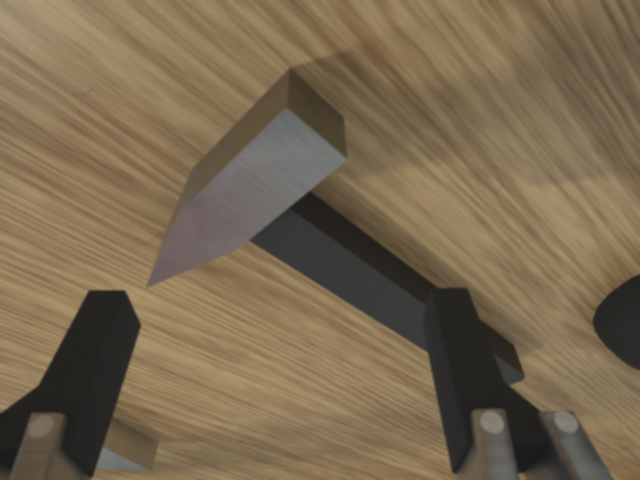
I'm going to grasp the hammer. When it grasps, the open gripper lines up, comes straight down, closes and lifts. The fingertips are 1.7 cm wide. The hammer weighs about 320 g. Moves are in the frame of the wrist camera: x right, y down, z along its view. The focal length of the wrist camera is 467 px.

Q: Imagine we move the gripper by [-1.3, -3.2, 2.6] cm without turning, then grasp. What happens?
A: It's held firmly, and lifts cleanly.

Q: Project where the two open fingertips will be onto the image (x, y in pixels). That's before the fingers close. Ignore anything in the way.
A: [126, 202] and [369, 200]
